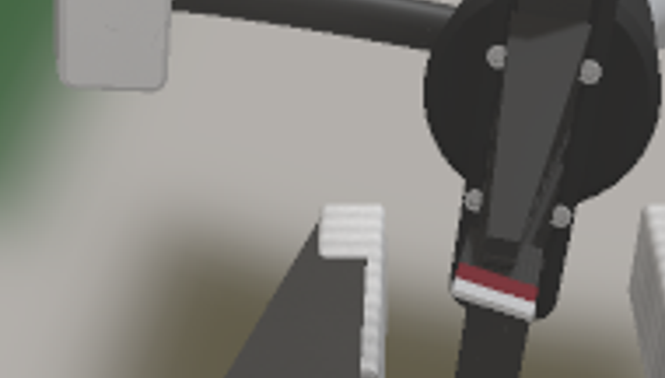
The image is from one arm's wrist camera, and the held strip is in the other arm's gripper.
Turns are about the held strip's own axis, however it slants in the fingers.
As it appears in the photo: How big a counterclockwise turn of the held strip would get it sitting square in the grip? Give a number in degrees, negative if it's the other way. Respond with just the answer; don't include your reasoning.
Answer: 8.4

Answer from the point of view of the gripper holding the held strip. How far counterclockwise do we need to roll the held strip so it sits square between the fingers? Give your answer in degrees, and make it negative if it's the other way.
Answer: -8.4
